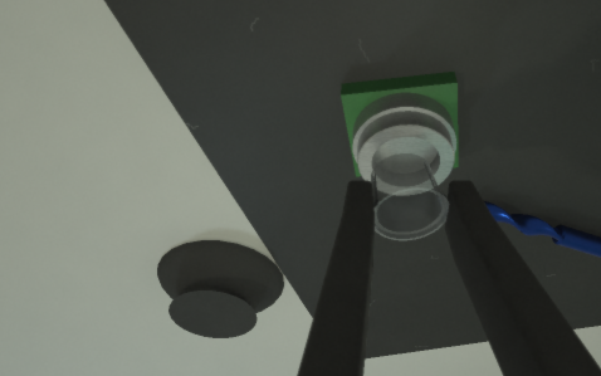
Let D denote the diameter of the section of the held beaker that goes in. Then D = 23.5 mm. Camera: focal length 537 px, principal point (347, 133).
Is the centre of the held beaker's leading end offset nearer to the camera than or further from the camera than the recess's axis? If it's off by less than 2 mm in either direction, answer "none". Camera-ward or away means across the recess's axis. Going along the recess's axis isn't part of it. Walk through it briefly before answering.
Leading end at (400, 175), recess at (405, 162)
Gap along the axis ≈ 11.4 mm
Pushed straight in, it lands at (399, 155)
Its miss has a component of 8.1 px nearer to the camera
Scale that way ≈ 1.79 px/mm
Offset = 8.1 / 1.79 = 4.5 mm
Answer: nearer
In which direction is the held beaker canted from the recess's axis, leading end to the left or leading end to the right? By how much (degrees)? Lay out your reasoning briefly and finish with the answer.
Leading end at (400, 175)
20 mm back along its center line: (410, 214)
If it were straight, that would be at (404, 214)
The difference has a component of 6.1 px to the right
At about 2.79 px/mm, that's 6.1 / 2.79 = 2.2 mm
Its rear end leans asin(2.2 / 20) = 6° that way, so its leading end points to the left
Answer: left, 6°
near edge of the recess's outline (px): (403, 137)
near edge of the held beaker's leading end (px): (398, 153)
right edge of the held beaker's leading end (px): (430, 170)
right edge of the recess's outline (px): (440, 159)
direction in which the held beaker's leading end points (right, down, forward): [-0.10, -0.66, 0.75]
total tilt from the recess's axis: 7°
